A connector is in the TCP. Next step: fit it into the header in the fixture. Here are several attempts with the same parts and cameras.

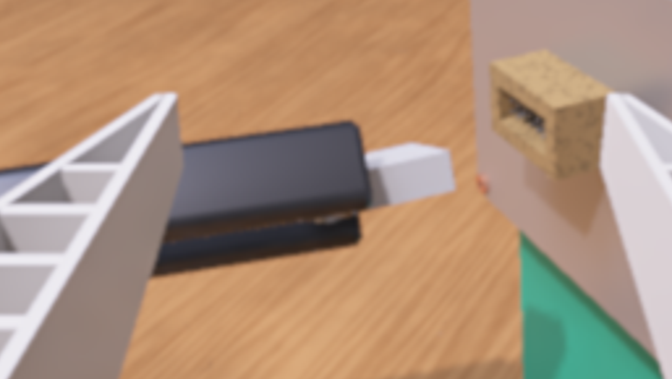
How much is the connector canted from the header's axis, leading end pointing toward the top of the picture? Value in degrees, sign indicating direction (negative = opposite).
-1.4
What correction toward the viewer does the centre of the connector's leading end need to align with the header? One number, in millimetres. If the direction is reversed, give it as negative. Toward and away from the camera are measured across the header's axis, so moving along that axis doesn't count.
3.1
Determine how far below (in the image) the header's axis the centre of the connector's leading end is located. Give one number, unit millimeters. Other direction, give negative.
5.1
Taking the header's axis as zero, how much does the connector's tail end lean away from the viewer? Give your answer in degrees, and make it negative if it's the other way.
-1.5
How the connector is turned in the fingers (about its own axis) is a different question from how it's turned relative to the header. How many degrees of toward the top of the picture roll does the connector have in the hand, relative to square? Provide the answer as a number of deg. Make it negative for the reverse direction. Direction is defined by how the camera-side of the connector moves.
-26.0

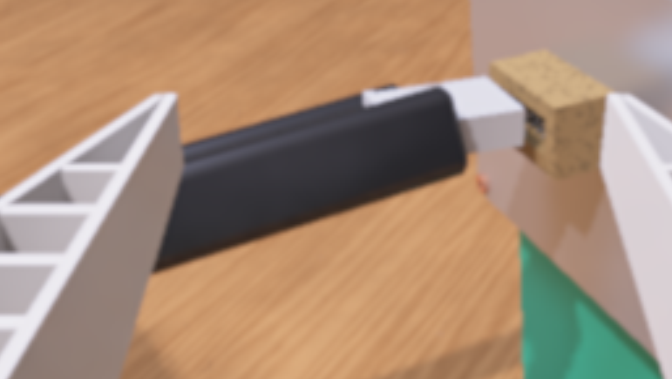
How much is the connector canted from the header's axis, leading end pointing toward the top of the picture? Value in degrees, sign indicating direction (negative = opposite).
-5.0
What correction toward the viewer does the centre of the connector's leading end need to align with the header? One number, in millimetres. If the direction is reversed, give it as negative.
-1.5
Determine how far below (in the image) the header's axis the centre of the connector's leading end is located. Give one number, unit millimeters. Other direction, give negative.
-3.0
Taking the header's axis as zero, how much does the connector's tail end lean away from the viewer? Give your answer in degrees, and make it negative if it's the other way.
2.1
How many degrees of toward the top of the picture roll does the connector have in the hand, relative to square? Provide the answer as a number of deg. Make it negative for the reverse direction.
-18.4

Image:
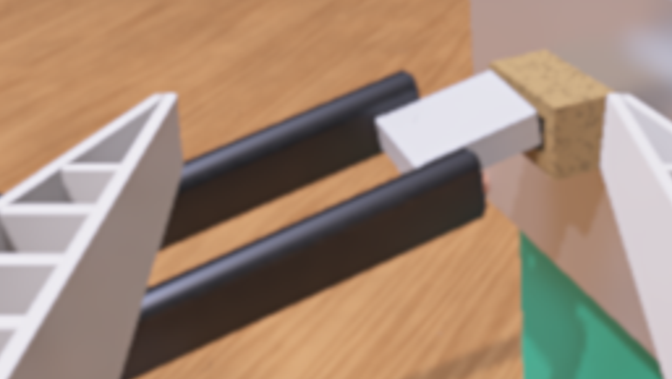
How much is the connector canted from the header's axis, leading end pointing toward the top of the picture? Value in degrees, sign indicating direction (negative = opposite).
9.3
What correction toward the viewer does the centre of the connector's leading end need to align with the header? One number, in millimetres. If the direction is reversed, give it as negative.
-1.5
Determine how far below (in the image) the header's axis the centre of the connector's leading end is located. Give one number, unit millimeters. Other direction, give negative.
-3.3
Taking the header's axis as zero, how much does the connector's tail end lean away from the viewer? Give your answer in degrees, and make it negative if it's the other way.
5.6
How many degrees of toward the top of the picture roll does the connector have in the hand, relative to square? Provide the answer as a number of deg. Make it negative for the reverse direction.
8.4

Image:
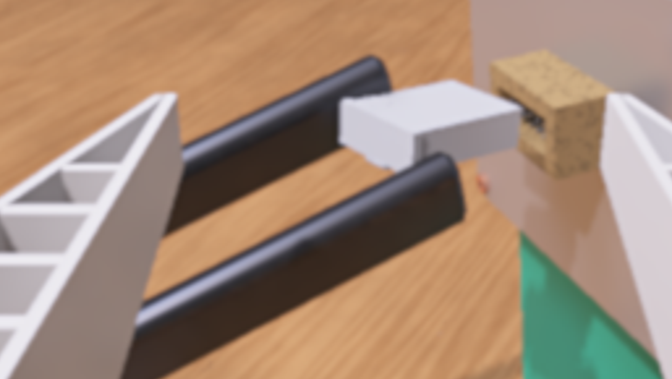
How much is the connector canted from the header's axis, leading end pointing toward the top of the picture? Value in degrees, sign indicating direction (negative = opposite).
-0.5
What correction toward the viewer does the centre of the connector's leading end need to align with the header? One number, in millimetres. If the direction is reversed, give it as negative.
-11.0
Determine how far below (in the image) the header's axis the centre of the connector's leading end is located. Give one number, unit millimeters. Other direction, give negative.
-3.4
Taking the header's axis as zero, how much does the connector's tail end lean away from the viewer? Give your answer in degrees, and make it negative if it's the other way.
-18.8
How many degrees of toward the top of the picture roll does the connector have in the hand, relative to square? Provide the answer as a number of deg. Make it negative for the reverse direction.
22.4

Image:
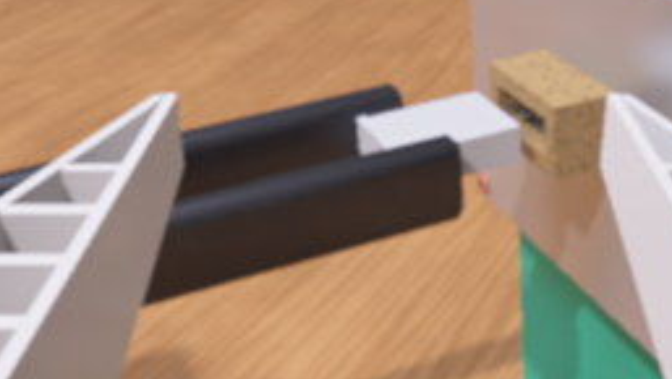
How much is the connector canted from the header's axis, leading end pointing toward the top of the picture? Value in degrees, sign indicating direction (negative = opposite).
0.0
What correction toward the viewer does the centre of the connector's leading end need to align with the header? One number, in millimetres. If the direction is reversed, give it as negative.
0.0
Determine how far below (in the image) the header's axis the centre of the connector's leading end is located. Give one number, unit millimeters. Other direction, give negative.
0.0
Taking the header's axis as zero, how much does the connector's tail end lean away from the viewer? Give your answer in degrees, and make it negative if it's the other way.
0.0
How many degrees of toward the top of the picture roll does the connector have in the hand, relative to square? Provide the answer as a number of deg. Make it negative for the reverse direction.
0.0

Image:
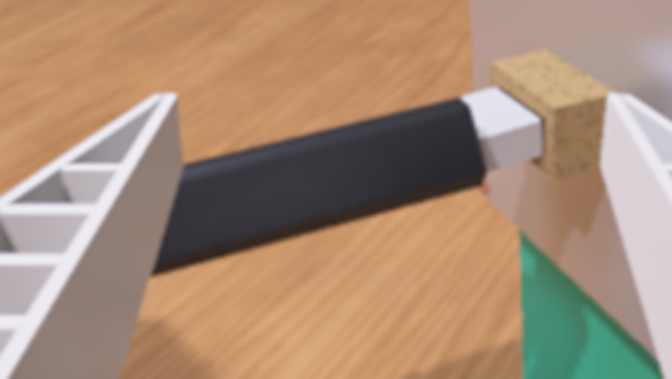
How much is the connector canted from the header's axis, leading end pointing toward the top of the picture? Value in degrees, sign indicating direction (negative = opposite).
2.3
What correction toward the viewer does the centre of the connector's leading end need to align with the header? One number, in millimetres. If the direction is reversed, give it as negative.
0.0
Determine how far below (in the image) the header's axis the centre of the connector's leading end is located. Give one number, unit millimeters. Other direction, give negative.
0.0
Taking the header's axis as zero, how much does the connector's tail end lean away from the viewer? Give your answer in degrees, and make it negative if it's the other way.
0.7
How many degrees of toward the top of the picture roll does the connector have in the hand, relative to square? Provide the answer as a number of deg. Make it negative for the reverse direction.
-26.5

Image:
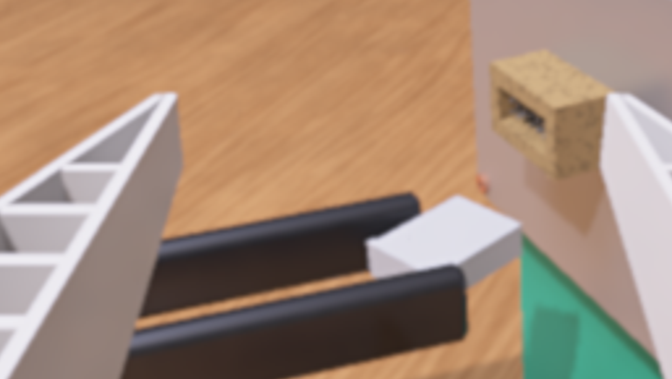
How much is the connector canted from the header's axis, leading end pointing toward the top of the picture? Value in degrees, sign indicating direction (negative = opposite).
10.8
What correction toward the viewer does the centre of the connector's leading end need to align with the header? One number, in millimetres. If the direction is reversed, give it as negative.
23.3
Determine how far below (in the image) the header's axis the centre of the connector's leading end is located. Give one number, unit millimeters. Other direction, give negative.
21.7
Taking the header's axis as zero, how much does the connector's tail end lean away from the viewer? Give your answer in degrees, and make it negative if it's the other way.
-17.2
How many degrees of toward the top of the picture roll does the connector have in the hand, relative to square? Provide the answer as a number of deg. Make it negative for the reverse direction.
-0.2

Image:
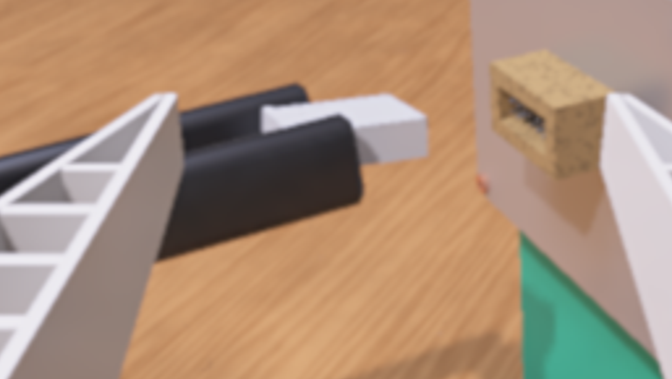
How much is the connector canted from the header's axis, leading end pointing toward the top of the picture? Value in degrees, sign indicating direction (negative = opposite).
-5.8
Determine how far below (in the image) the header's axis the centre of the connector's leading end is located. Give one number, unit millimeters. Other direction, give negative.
-5.0
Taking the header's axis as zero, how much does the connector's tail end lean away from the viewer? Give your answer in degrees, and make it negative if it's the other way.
-3.1
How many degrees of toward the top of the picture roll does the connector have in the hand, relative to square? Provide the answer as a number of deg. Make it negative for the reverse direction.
-0.9
